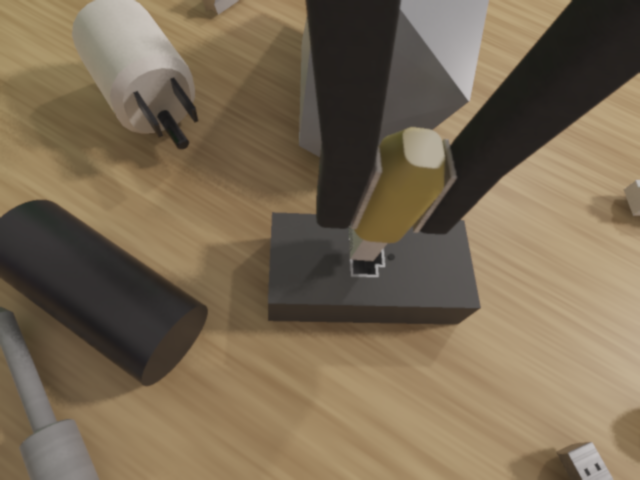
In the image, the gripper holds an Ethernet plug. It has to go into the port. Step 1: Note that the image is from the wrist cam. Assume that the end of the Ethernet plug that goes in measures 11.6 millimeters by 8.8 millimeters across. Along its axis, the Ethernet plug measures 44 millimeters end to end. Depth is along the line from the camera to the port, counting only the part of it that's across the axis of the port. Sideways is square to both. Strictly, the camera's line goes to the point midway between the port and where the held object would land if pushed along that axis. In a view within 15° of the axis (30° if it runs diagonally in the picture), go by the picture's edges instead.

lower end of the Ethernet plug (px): [360, 241]
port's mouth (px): [363, 256]
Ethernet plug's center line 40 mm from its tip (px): [416, 158]
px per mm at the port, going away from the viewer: 3.0
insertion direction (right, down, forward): [-0.09, 0.45, 0.89]
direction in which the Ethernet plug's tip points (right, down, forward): [-0.19, 0.42, 0.89]

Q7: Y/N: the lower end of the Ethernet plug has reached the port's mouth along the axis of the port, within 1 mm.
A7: no
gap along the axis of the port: 0.008 m
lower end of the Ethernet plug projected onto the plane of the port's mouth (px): [355, 253]

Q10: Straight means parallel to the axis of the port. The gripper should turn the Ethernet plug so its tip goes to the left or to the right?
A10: So the tip goes to the right.

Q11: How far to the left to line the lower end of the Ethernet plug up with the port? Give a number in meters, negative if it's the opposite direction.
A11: -0.003

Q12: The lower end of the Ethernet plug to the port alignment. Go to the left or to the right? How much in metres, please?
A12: right, 0.003 m
